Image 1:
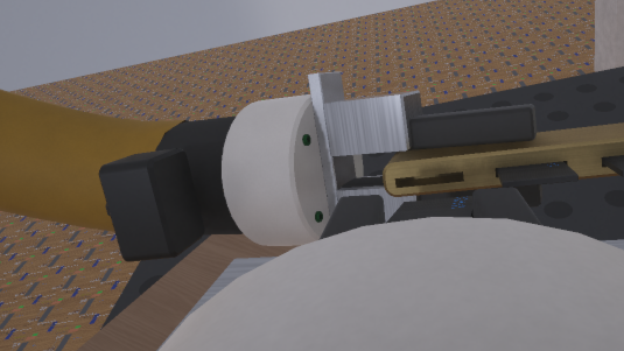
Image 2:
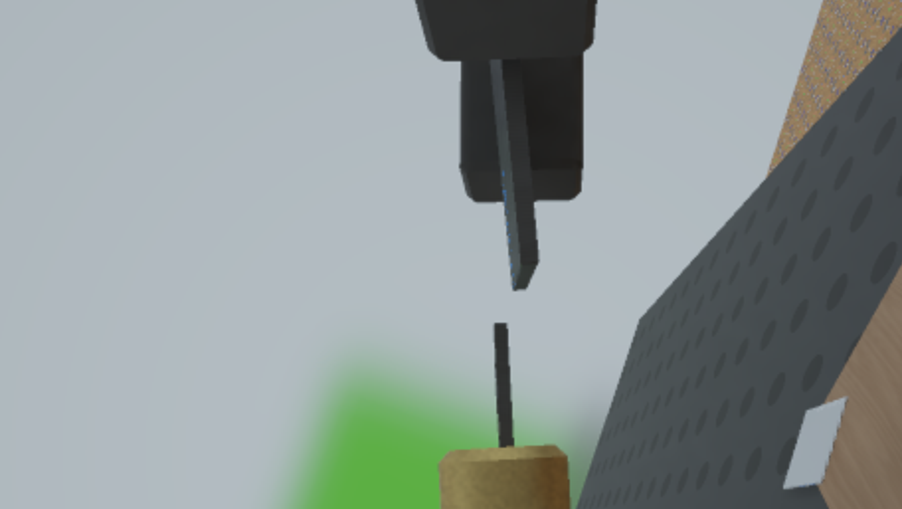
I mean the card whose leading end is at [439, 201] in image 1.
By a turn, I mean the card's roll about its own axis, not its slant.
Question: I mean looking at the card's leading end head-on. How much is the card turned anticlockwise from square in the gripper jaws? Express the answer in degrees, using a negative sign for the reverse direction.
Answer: -4

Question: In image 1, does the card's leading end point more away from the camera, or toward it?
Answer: Away

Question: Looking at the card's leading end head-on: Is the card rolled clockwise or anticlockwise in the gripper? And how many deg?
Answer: 4° clockwise

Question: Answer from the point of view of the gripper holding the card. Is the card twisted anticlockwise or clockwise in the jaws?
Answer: Anticlockwise
